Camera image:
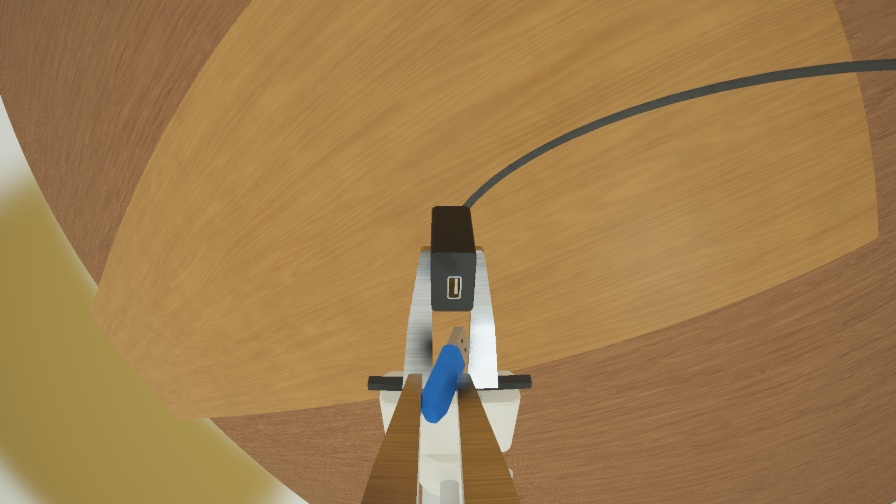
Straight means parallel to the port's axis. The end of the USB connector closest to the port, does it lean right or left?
It leans right.
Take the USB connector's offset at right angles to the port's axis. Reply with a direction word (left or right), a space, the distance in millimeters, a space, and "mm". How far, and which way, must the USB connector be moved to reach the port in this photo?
left 2.4 mm
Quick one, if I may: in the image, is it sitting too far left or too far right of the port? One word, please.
right
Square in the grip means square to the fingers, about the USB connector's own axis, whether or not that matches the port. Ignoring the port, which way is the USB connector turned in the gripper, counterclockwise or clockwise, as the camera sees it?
It's turned counterclockwise in the gripper.
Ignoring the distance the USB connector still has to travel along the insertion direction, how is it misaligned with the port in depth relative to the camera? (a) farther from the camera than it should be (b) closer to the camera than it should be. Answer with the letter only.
a
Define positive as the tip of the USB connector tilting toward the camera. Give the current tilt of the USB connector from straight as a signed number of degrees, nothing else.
-4
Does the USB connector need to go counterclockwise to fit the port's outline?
No
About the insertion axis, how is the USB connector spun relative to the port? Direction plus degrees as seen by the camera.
CCW 18°
